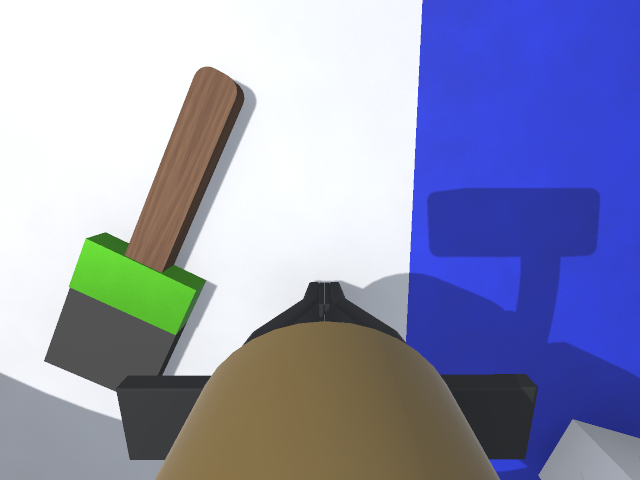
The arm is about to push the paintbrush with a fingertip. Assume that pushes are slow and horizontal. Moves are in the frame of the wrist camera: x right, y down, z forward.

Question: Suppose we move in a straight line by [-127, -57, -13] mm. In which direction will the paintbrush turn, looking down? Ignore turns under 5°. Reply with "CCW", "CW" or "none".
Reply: CCW

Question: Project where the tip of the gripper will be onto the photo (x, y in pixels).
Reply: [44, 183]
